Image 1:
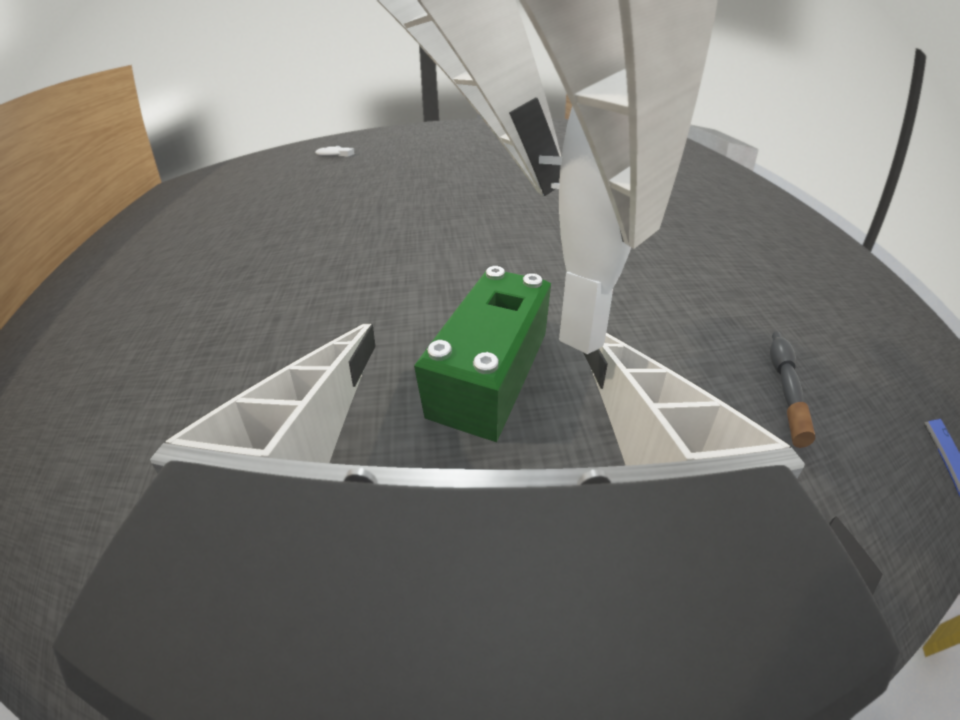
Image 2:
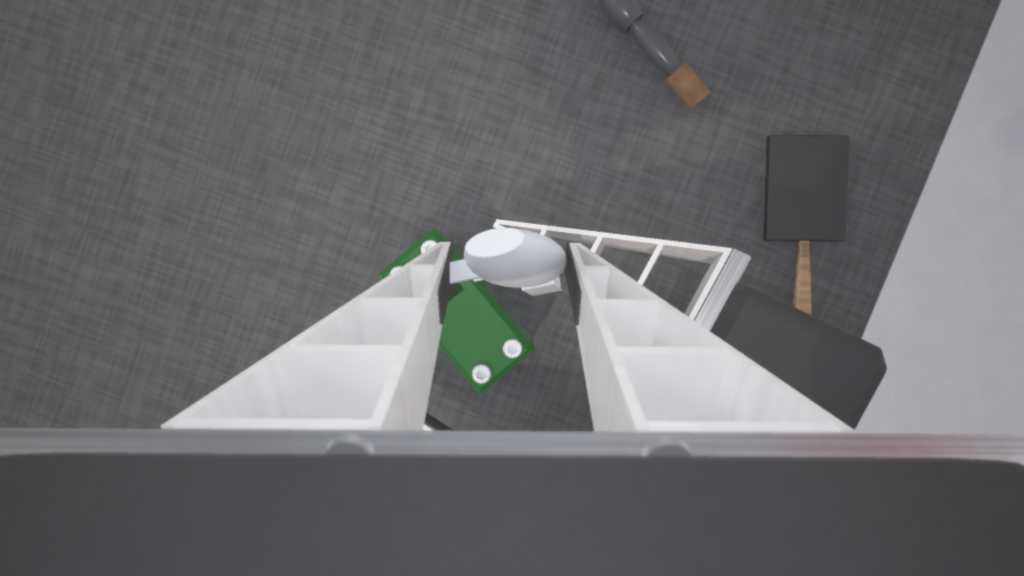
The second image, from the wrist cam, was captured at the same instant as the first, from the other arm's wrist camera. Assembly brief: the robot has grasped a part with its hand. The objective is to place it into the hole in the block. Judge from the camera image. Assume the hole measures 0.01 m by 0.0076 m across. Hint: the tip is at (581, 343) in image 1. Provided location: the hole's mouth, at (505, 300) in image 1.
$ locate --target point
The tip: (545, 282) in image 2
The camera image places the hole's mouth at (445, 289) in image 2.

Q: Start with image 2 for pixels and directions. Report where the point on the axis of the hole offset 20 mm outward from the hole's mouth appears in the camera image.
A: (435, 293)
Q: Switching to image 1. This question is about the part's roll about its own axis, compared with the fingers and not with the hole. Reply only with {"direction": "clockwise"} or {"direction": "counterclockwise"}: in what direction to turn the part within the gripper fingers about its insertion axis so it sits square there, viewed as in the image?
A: {"direction": "clockwise"}
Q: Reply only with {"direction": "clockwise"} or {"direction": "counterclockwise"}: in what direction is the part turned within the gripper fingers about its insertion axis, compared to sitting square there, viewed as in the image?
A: {"direction": "counterclockwise"}
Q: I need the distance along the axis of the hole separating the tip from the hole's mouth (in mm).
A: 6.3 mm
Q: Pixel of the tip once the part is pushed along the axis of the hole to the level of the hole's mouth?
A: (577, 361)
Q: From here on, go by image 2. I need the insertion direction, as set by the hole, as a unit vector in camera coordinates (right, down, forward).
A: [0.00, -0.04, 1.00]
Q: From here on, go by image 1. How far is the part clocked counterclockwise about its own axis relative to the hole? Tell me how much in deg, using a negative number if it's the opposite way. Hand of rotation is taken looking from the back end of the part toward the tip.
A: -29
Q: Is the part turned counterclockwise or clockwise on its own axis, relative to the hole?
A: clockwise
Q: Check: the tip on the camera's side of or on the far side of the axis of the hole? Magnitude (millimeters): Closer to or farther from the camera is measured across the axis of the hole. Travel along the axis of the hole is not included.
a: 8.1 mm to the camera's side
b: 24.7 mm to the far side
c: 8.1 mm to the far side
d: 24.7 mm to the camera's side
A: d
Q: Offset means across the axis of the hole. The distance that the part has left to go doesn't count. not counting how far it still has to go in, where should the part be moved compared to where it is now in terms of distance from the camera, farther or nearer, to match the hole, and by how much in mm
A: farther, 24.7 mm
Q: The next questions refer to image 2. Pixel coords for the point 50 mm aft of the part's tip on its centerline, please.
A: (511, 256)
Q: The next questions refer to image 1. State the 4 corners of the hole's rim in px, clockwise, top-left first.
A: (495, 291), (524, 297), (517, 310), (487, 303)
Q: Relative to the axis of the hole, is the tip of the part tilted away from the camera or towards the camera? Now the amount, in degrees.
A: towards, 15 deg
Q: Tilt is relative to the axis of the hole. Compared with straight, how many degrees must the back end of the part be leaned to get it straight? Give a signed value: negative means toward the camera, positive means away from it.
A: -15°
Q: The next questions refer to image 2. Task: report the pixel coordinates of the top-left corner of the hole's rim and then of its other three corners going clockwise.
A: (426, 290), (449, 271), (463, 289), (440, 307)
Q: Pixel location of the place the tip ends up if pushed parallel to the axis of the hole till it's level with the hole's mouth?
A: (544, 281)
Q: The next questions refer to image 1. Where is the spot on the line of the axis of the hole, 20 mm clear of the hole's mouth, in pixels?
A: (507, 244)
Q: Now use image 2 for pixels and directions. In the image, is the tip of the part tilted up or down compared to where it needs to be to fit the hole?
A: down
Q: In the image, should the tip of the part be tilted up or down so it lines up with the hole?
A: up
